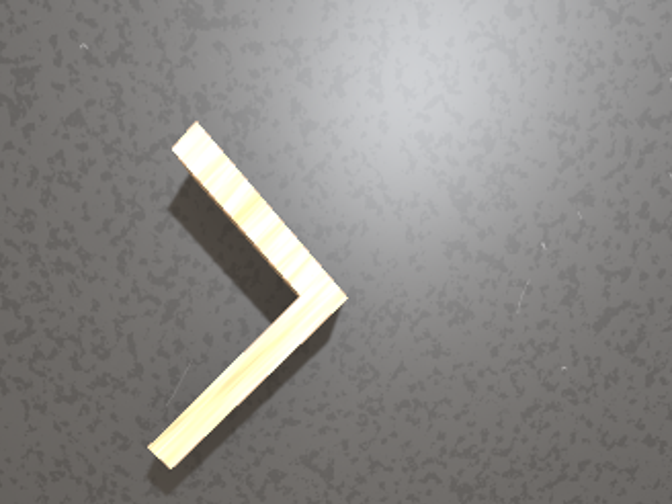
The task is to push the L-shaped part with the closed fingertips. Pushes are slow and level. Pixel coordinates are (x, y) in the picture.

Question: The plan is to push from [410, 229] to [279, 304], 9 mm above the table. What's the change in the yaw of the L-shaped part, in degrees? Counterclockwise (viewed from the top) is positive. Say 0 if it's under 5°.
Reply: 0
